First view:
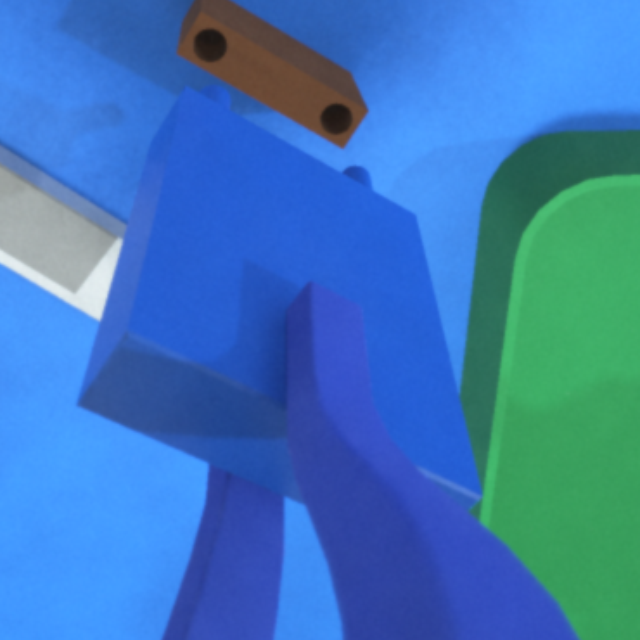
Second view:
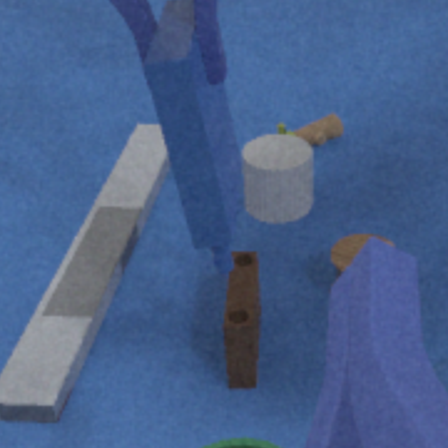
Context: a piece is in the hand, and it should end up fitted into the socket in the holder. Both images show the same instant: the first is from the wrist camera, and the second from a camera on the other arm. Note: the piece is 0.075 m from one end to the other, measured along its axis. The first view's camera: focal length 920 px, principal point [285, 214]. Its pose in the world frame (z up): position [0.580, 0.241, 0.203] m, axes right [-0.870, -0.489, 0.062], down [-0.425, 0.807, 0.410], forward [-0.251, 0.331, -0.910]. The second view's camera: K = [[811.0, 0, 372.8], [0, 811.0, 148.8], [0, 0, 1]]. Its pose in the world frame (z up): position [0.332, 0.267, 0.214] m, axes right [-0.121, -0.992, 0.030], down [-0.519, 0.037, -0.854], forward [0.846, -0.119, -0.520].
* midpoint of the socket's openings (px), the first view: [274, 83]
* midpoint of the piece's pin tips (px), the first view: [286, 139]
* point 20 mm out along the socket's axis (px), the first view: [280, 115]
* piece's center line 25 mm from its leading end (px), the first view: [286, 212]
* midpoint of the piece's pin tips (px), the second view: [228, 239]
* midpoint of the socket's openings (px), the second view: [241, 286]
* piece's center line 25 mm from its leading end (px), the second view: [213, 176]
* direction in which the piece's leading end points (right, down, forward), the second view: [0.10, 0.84, 0.53]
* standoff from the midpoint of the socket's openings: 22 mm
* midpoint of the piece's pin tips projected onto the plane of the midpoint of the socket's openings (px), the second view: [232, 292]
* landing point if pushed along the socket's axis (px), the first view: [279, 101]

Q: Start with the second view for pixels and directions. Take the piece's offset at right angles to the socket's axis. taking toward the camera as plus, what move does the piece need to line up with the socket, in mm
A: -2 mm

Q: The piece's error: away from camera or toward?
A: Toward the camera.

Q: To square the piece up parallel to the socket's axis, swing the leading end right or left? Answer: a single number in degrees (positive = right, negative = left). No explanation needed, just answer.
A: -7

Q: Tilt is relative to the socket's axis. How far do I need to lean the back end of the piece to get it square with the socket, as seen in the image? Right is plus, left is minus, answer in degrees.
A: 7°

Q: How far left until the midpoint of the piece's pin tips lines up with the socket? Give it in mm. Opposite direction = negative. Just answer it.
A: -3
